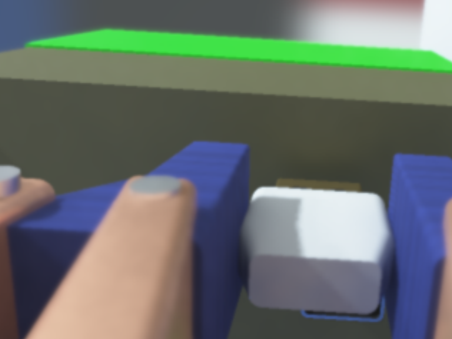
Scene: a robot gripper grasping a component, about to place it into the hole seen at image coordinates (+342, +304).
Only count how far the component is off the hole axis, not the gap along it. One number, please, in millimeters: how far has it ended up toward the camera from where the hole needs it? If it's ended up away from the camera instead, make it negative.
+26.2 mm
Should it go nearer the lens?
No
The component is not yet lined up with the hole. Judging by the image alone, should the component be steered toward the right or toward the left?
Toward the right
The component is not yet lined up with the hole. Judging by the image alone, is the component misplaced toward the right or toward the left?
Toward the left
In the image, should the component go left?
No
